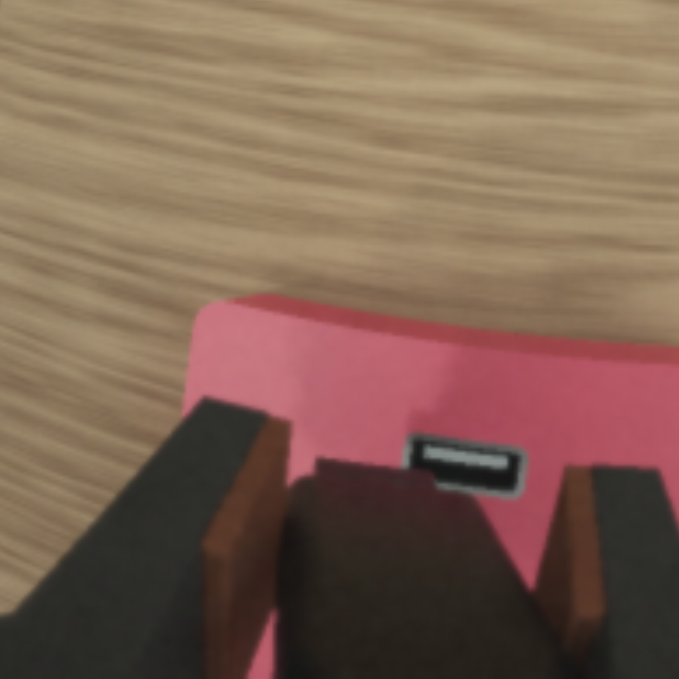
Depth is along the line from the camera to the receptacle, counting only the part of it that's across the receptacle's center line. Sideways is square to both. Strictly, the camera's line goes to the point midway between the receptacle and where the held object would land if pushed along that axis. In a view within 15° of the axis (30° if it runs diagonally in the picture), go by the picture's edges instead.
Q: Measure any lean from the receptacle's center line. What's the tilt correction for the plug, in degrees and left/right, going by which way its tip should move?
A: 17° right
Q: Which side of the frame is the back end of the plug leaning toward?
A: Right
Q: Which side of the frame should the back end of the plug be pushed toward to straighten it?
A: Left
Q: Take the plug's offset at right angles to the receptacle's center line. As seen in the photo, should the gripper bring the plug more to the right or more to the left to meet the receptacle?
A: It should bring it more to the right.
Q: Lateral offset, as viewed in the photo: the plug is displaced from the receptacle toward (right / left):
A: Left
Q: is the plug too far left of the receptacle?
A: yes
